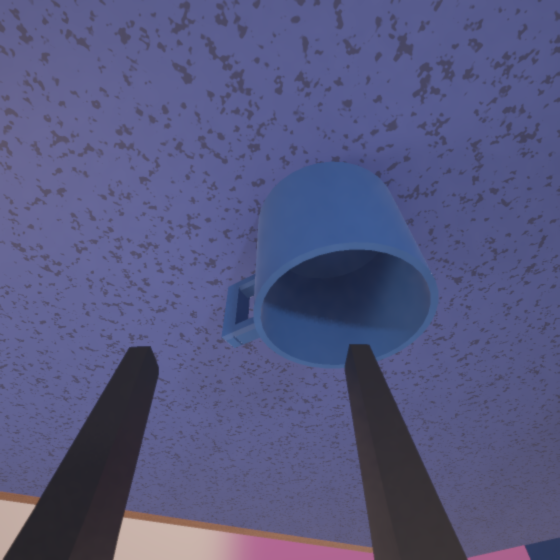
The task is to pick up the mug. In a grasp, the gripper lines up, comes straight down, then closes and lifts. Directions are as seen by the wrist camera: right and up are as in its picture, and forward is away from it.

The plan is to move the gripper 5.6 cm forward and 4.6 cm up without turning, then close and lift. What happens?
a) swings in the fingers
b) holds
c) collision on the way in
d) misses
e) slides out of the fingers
b

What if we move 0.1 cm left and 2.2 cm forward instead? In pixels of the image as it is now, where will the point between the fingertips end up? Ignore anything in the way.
[252, 346]

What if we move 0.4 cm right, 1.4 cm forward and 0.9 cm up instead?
[263, 329]
